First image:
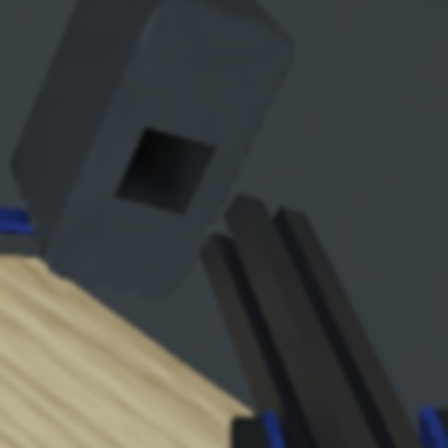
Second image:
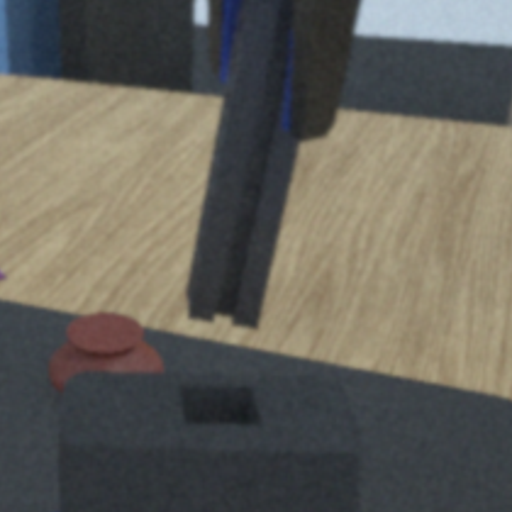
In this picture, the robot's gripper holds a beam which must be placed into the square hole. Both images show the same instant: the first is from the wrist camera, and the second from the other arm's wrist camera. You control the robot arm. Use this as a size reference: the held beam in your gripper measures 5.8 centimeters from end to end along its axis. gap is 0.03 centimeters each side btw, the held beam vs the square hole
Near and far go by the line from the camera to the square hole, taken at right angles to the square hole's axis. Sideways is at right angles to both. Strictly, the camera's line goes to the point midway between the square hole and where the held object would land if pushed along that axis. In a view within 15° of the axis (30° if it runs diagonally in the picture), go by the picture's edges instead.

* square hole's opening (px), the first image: [165, 171]
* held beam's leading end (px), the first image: [252, 233]
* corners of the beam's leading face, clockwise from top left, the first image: [237, 192], [306, 213], [267, 273], [199, 254]
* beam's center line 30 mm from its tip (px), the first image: [330, 413]
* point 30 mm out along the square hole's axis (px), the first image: [242, 303]
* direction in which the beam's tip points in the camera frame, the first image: [-0.16, -0.51, 0.85]
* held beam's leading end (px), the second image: [220, 309]
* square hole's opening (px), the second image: [219, 404]
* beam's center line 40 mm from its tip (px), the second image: [277, 36]
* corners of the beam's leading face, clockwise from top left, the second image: [185, 291], [250, 301], [257, 329], [187, 319]
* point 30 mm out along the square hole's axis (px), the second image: [231, 205]
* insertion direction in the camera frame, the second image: [0.02, 0.93, 0.37]
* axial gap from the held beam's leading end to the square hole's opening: 1.08 cm
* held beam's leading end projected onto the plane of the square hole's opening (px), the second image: [216, 374]
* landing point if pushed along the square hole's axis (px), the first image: [224, 191]
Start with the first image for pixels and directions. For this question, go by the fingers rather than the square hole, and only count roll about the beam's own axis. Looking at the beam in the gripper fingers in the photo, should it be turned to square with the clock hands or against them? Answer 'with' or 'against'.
against
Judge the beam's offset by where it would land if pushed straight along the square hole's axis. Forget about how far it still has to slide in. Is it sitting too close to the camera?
No
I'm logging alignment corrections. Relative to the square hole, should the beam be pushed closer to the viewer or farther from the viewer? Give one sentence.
It should be pushed closer to the viewer.
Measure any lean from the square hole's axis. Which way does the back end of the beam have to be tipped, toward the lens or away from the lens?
Toward the lens
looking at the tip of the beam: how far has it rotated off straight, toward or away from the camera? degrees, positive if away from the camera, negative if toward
-4°
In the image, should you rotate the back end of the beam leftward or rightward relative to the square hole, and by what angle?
Rightward, 6°
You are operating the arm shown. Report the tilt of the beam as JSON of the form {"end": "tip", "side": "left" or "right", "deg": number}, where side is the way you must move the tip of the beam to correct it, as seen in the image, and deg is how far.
{"end": "tip", "side": "left", "deg": 6}
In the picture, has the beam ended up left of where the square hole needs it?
No
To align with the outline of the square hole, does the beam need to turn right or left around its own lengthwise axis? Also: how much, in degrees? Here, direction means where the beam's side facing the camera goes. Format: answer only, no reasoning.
left, 1 degree
